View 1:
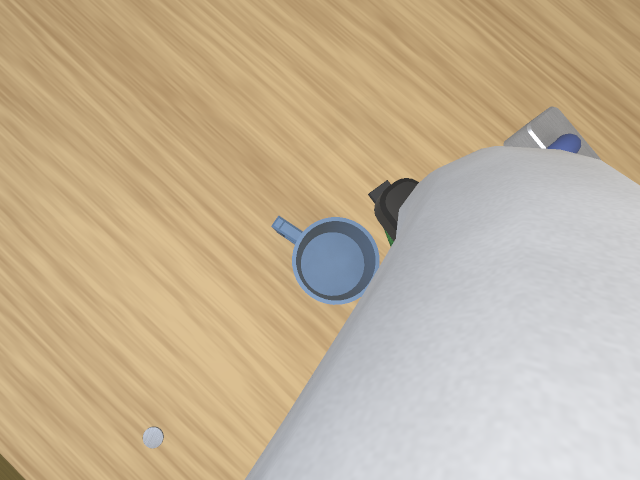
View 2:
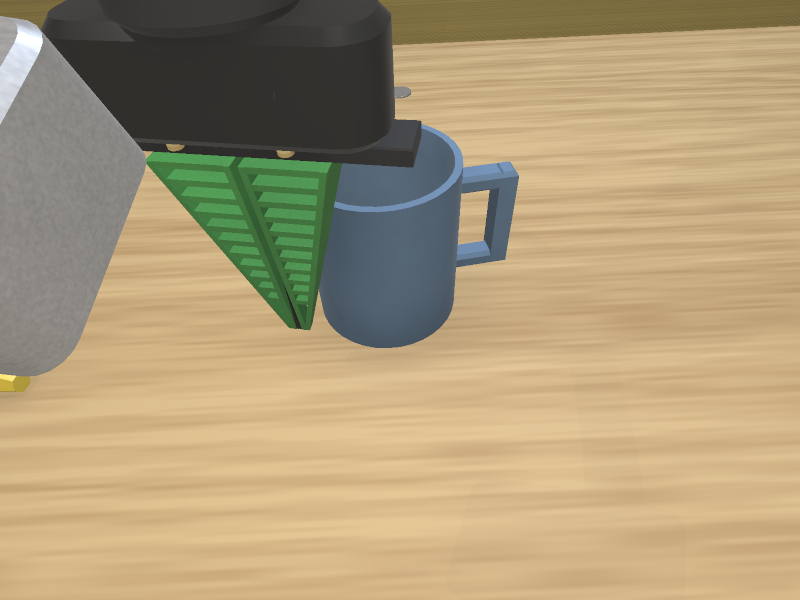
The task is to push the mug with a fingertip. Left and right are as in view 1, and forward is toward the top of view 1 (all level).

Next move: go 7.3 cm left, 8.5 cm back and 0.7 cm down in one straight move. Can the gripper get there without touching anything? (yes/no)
no
